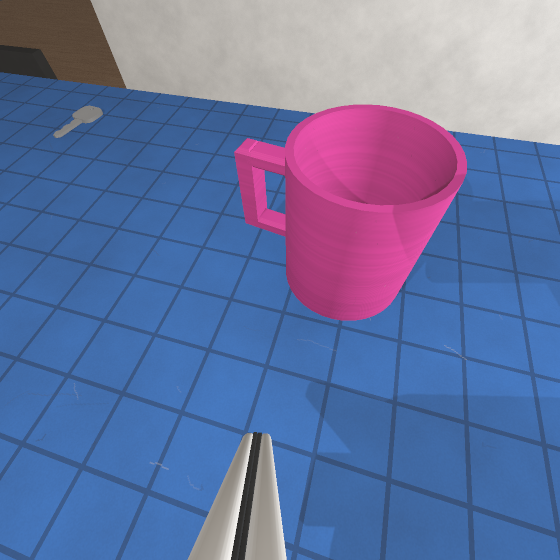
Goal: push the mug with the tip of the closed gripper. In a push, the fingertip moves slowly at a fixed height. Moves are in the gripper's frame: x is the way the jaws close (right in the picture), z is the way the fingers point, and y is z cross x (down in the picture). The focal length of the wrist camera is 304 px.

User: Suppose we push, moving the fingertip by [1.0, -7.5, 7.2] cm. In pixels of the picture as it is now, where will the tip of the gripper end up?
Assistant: [290, 214]

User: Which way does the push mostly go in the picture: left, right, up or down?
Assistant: up

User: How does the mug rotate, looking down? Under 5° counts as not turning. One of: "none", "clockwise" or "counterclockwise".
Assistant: clockwise
